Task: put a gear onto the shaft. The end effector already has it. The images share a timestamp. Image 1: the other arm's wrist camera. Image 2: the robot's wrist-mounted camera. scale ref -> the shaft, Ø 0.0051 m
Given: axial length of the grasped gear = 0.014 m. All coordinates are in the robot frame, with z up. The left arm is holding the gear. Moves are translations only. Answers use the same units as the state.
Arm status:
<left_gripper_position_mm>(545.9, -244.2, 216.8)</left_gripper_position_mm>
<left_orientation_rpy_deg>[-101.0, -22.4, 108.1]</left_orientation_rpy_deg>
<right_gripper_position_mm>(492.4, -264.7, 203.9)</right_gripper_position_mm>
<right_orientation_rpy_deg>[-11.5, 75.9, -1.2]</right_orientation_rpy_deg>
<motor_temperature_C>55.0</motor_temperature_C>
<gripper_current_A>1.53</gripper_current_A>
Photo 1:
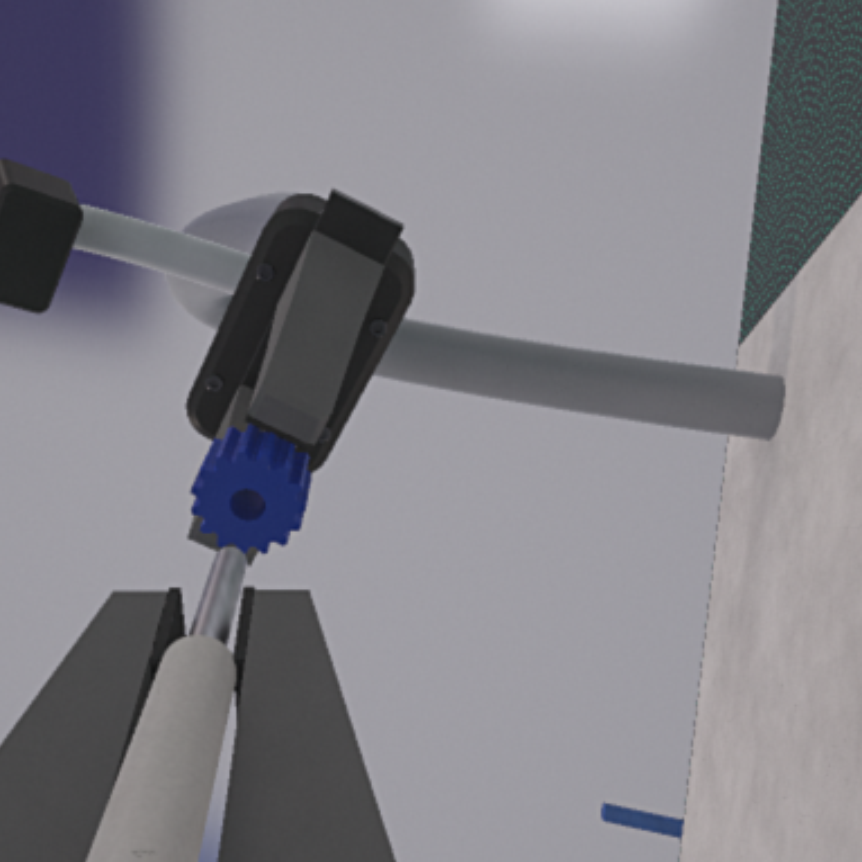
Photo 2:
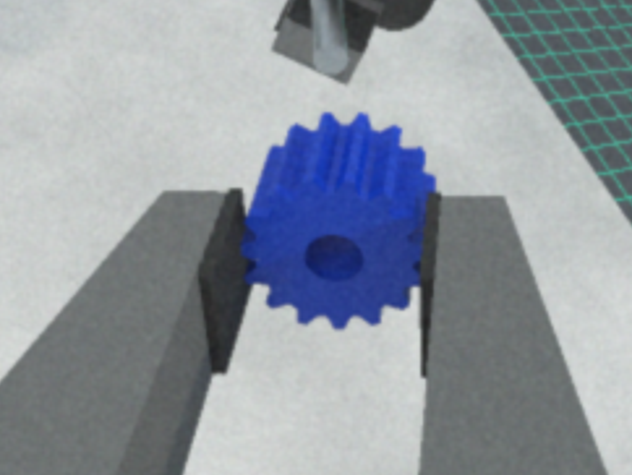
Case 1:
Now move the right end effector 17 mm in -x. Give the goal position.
(475.4, -264.7, 203.9)

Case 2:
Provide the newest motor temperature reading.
55.0 C
